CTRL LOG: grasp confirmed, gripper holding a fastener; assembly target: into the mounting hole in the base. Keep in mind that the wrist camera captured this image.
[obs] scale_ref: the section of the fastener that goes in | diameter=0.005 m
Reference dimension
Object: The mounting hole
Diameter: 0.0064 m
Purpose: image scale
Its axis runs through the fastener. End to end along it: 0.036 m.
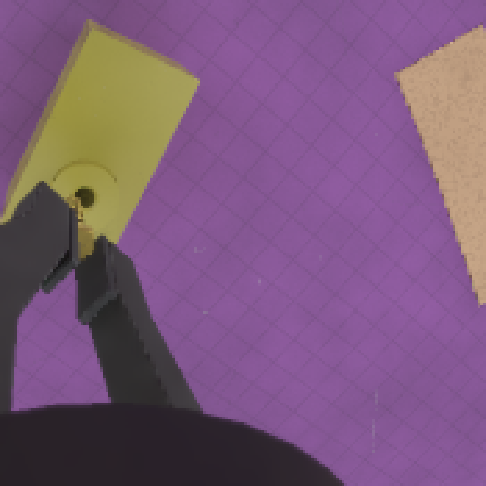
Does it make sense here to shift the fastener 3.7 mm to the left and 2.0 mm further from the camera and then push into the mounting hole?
No. That move goes the wrong way. Swing the fastener's tail end 3° further from the camera, pivoting on its tip. Shift the fastener 3.7 mm to the right and 2.0 mm further from the camera. Then guide it straight in.

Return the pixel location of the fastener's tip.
(71, 204)

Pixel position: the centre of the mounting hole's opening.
(84, 199)

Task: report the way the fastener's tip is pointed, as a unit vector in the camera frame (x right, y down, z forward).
[-0.03, -0.24, 0.97]

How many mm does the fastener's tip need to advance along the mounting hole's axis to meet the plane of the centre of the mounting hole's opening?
Unclear from this far: about 3 to 25 mm. A closer look would settle it.

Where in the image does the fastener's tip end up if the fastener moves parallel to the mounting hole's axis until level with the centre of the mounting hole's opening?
(71, 193)
